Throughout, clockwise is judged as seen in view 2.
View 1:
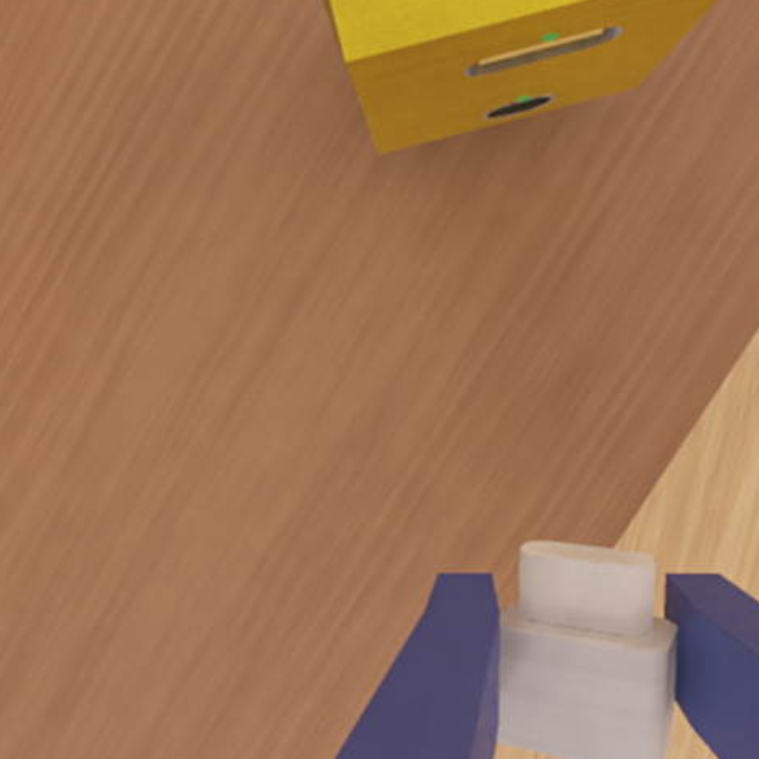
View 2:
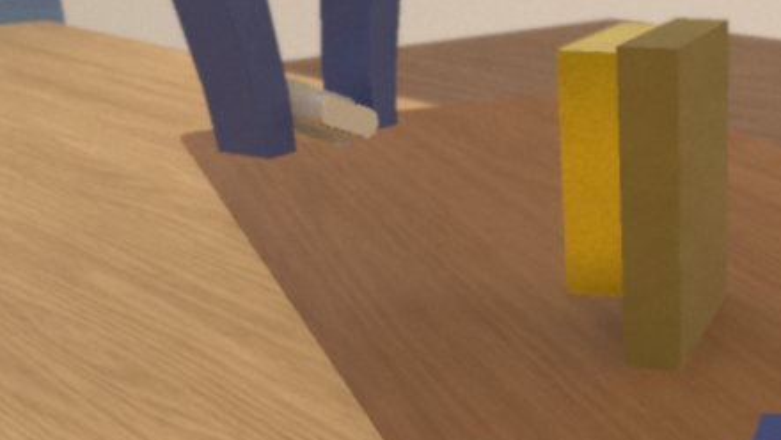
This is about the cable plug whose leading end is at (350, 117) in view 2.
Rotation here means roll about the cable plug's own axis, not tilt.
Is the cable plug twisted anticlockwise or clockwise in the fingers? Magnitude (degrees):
clockwise, 24°
